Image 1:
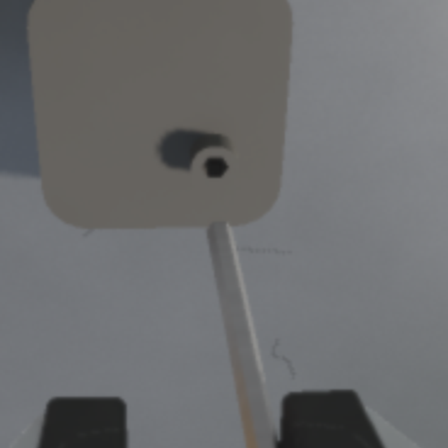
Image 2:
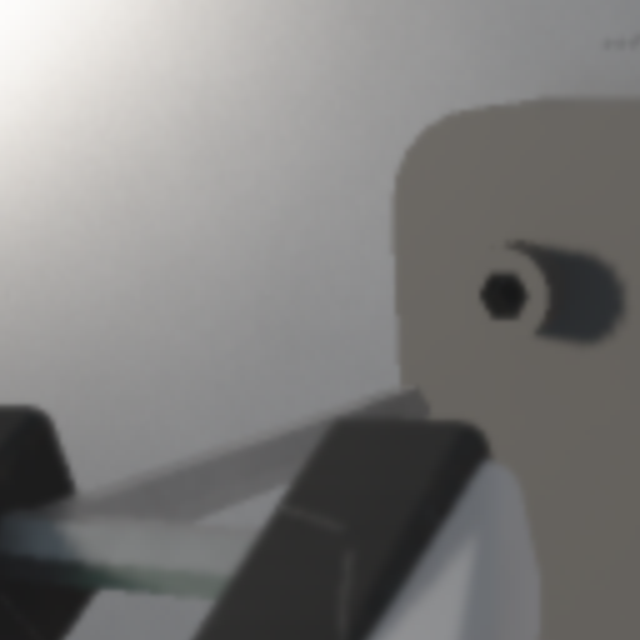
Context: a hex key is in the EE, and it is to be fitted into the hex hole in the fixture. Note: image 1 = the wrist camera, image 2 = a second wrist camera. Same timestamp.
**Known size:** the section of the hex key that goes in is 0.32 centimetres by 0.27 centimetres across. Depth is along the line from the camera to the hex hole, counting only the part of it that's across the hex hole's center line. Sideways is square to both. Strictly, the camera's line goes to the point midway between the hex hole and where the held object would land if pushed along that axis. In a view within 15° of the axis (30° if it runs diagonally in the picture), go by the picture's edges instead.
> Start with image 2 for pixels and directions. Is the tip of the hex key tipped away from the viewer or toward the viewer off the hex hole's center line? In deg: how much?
1.5 degrees toward
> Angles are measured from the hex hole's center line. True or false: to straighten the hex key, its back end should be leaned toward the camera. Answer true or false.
true
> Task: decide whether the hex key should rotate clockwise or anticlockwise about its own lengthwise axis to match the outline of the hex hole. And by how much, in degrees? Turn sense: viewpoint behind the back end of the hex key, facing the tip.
0.0 degrees
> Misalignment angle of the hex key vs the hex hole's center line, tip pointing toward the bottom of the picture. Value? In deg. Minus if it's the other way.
4.3
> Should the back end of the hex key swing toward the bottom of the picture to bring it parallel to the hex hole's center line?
Yes
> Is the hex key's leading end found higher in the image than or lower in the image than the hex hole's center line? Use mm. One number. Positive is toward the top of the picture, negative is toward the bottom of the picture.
-4
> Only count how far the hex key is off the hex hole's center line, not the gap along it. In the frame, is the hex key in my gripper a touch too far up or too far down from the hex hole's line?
down
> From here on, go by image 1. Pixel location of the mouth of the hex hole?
[215, 167]
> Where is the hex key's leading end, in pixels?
[218, 229]
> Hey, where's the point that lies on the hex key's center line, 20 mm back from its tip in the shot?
[243, 348]
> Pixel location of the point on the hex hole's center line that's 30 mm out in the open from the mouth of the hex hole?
[234, 304]
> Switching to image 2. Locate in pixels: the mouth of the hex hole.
[503, 295]
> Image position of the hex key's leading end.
[410, 408]
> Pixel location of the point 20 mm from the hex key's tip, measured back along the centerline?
[241, 470]
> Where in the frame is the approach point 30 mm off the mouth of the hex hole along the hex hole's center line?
[320, 379]
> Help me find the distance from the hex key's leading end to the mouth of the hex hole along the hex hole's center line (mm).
20
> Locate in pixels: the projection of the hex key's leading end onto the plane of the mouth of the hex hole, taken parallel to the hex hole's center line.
[521, 347]
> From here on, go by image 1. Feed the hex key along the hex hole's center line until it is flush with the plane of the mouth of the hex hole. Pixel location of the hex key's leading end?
[206, 144]
